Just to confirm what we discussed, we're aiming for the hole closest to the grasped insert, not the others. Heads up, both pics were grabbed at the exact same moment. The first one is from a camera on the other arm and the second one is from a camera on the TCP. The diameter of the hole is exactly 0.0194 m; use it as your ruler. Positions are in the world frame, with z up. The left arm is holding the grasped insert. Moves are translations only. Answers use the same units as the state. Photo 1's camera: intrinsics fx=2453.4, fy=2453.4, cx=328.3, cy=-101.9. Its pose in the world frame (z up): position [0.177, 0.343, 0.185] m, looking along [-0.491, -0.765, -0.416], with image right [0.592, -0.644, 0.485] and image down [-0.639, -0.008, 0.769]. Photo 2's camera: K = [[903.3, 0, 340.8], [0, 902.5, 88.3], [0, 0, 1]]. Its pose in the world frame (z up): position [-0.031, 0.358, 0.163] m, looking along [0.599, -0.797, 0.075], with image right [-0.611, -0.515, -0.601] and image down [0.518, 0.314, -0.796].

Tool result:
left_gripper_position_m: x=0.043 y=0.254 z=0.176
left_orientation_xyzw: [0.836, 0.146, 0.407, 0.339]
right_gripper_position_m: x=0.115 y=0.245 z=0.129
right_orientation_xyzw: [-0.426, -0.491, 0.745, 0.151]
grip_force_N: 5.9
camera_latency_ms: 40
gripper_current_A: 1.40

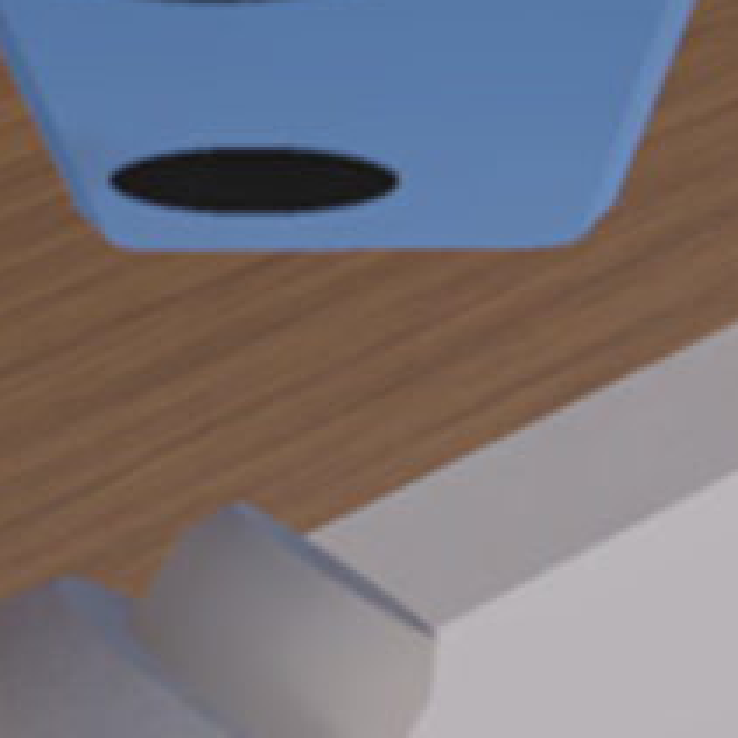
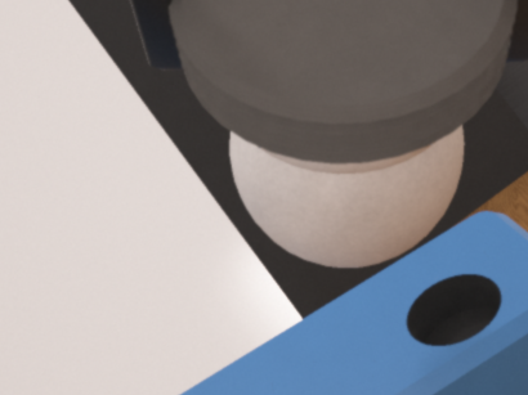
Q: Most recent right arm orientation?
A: [-0.426, -0.491, 0.745, 0.151]
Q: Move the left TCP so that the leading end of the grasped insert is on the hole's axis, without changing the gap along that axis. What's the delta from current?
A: x=-0.010 y=-0.004 z=-0.004
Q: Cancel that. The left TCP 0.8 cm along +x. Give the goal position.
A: x=0.051 y=0.254 z=0.176
